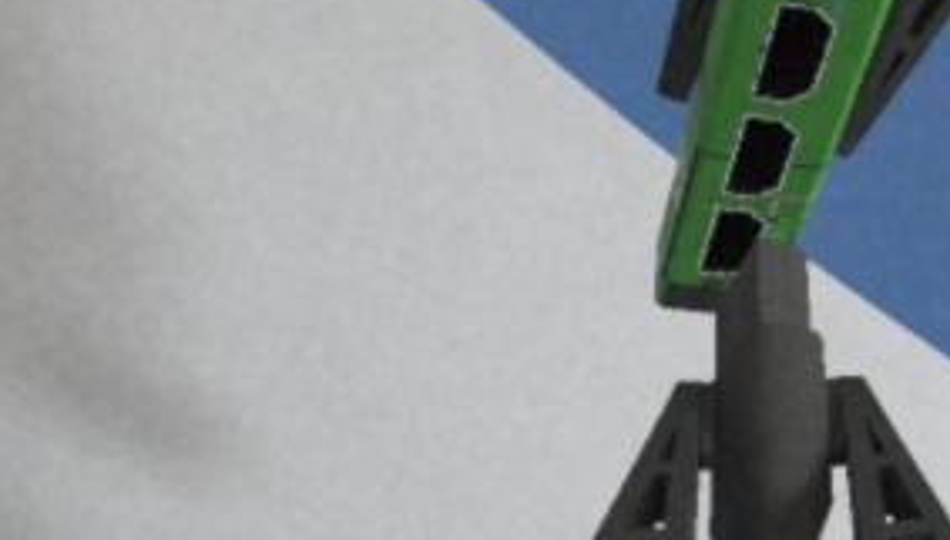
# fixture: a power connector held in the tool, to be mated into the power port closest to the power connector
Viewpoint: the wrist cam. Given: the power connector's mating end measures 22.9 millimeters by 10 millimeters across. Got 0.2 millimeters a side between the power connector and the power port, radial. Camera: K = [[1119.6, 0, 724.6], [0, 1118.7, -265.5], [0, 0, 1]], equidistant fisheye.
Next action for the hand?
Turn the power connector 7° counterclockwise, as seen from its tail end. Move the power connector 2 mm away from the camera. Then guide it straight in.
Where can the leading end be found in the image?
(763, 276)
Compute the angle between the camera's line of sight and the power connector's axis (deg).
55°
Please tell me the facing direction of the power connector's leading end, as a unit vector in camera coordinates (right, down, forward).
[0.00, -0.46, 0.89]
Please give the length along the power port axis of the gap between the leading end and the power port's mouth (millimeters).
30 mm
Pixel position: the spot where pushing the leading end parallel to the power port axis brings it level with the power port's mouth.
(760, 152)
